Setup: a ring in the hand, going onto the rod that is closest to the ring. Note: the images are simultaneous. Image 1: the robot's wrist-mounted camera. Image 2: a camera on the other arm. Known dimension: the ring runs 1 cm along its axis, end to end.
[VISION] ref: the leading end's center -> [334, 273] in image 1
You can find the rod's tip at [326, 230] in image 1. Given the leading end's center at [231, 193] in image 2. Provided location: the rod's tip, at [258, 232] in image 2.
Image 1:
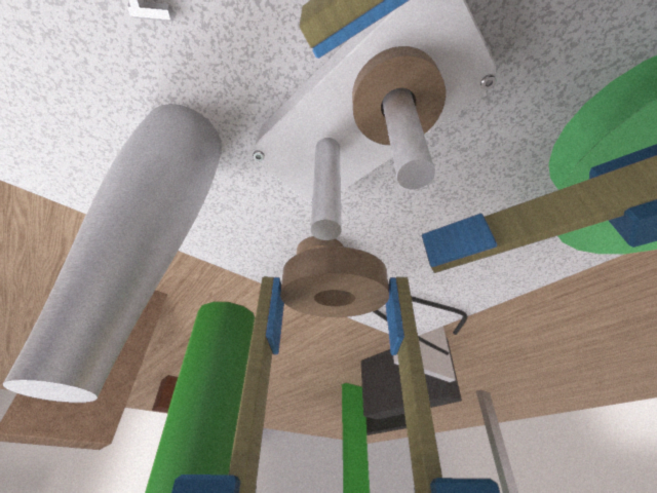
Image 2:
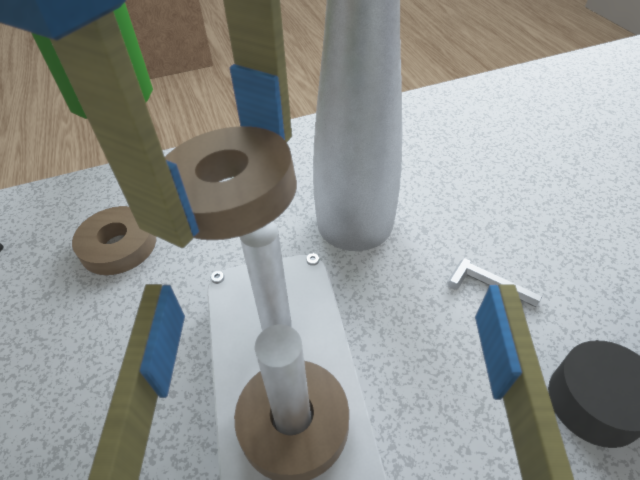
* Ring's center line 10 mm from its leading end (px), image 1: [334, 297]
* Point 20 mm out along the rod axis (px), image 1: [325, 269]
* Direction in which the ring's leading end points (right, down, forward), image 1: [0.02, -0.84, 0.54]
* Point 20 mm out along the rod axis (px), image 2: [250, 188]
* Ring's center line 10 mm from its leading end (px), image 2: [222, 166]
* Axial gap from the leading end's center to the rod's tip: 18.9 mm
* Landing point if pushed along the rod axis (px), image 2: [241, 234]
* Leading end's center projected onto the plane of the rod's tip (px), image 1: [334, 237]

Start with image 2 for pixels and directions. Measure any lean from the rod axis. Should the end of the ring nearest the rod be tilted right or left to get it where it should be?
left

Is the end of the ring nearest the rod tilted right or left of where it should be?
right

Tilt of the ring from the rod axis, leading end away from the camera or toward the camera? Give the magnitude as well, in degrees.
Toward, 5°

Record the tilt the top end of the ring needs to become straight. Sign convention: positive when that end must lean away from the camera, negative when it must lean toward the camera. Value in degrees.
-5°
